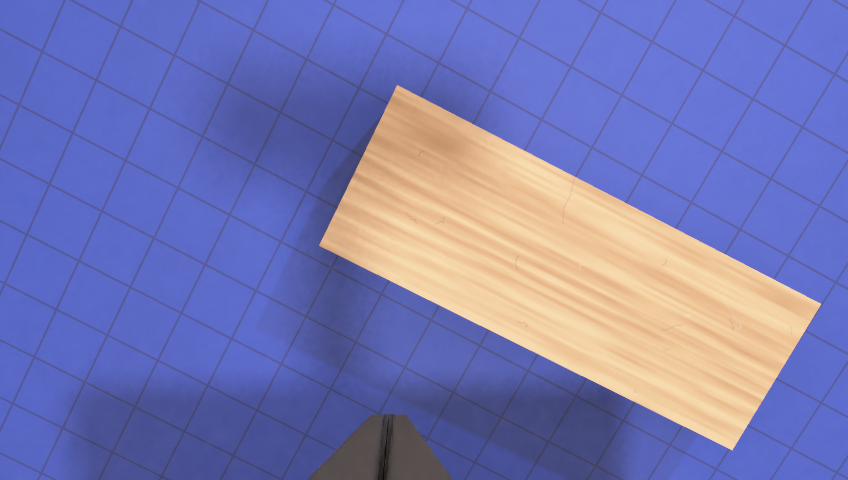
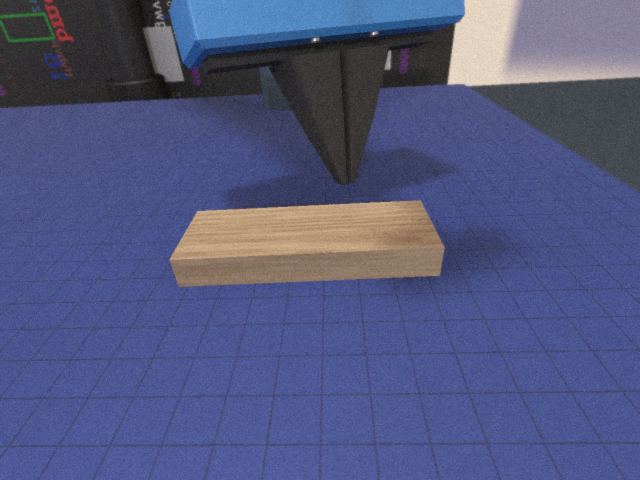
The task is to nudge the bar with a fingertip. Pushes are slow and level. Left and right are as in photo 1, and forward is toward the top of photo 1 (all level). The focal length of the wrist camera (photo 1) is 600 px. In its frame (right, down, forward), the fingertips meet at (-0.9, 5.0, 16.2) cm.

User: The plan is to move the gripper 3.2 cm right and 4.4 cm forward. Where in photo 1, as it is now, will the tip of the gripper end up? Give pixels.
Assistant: (511, 266)

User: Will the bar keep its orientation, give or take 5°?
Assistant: No

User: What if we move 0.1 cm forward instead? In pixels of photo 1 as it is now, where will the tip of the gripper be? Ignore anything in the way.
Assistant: (389, 421)

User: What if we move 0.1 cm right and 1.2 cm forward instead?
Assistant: (392, 383)
